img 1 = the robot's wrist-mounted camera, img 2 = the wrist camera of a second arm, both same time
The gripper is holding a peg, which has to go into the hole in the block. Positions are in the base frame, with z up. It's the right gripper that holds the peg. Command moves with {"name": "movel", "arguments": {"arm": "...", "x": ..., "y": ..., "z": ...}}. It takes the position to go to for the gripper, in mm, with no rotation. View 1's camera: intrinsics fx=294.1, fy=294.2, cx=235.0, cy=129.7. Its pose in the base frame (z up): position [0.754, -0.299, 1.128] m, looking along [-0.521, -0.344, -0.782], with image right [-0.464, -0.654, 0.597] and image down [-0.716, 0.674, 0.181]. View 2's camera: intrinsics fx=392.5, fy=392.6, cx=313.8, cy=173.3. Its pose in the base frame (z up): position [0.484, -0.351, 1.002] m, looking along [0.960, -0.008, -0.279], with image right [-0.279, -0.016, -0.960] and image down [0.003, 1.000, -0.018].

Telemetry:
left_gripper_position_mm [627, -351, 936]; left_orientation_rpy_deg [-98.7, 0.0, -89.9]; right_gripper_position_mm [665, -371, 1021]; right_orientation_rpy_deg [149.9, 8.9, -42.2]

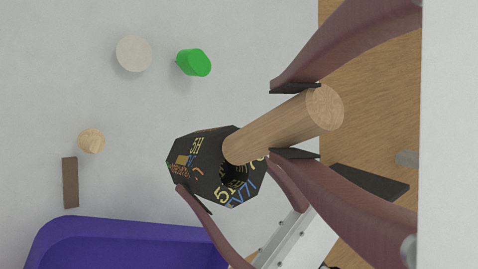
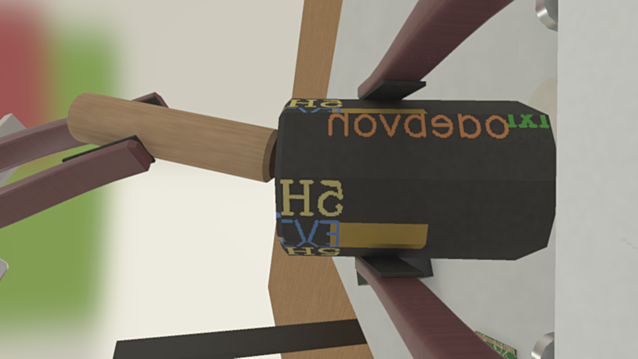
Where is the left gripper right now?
[627, -351, 936]
